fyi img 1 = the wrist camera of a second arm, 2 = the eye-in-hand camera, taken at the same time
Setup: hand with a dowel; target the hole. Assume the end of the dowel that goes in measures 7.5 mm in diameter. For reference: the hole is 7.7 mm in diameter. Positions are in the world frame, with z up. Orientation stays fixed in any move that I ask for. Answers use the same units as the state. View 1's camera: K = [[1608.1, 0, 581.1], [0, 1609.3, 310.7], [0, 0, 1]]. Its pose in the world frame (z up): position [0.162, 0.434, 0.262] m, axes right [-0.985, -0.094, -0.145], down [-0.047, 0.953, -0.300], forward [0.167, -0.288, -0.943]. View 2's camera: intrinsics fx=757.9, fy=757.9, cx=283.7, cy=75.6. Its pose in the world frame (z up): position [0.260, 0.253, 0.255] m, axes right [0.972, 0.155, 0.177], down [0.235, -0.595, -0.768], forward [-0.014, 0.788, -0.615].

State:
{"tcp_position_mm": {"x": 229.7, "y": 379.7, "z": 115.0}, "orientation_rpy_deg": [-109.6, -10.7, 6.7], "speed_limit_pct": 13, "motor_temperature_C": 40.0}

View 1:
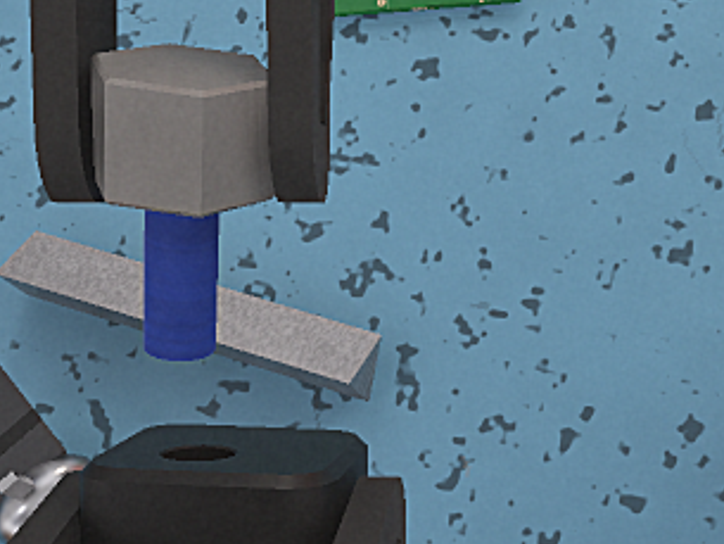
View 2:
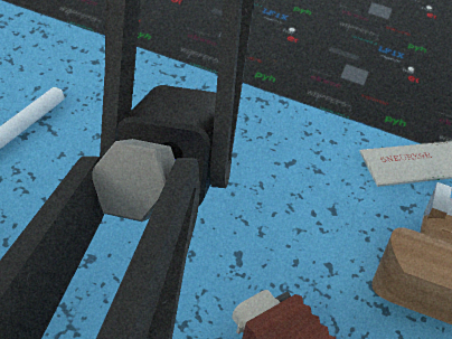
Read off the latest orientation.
[-109.6, -10.7, 6.7]
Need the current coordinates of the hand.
{"x": 229.7, "y": 379.7, "z": 115.0}
